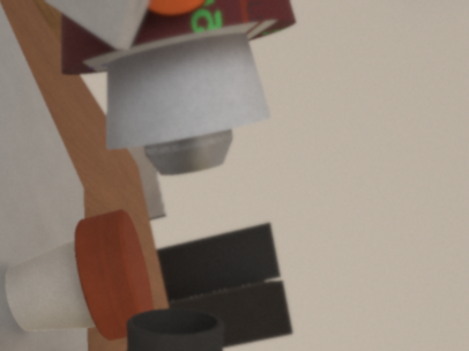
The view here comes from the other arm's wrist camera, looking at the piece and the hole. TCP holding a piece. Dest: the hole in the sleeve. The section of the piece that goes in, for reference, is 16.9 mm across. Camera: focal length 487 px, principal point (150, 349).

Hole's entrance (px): (175, 320)
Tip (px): (191, 168)
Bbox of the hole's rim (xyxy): [132, 309, 217, 334]
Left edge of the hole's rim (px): (132, 320)
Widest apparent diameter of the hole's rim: 85 px
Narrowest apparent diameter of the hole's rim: 25 px
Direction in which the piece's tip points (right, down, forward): [0.18, 0.88, 0.44]
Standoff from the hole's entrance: 29.8 mm
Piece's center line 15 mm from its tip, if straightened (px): (193, 82)
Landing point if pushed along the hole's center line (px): (188, 314)
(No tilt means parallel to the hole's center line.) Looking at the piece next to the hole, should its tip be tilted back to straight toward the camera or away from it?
Its tip should be tilted back toward the camera.
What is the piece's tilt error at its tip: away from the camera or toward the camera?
The tip is off by 7° away from the camera.
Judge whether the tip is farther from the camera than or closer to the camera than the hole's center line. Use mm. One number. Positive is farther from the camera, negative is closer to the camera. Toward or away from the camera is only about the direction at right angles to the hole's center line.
+5.0
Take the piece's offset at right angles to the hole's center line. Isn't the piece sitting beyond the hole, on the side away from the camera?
Yes
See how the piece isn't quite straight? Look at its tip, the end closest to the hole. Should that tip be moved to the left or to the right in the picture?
Left
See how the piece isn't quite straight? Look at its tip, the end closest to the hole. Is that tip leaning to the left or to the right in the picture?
Right
